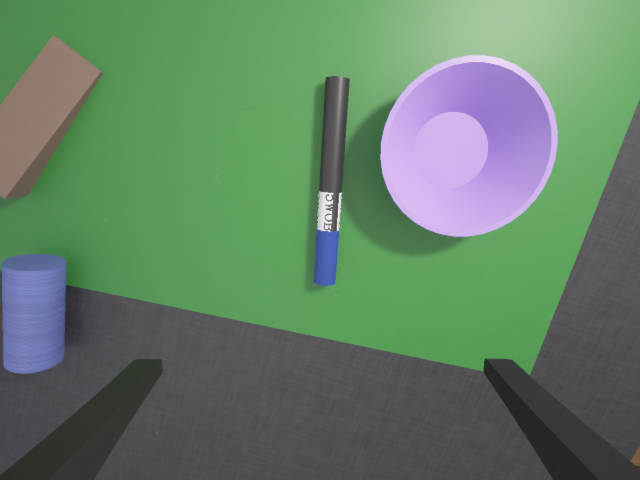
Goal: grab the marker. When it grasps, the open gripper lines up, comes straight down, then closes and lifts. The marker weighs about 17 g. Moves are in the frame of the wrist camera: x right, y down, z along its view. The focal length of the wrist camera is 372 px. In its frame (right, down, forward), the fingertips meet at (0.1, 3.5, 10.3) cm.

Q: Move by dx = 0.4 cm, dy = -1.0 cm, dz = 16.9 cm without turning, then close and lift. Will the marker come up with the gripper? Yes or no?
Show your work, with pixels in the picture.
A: Open fingertips: (265, 273) and (387, 272)
Their height above the table: 0.9 cm
Way in: clear.
The fingers overlap it by 0.7 cm from their tips.
Width at the pads: 1.5 cm
Once gripped, the pads press on it about 5° from head-on.
Weight: about 17 g
Center of mass: (330, 187), 6.2 cm horizontally from the middle of where it's gripped
The pads can hold that.
Answer: Yes
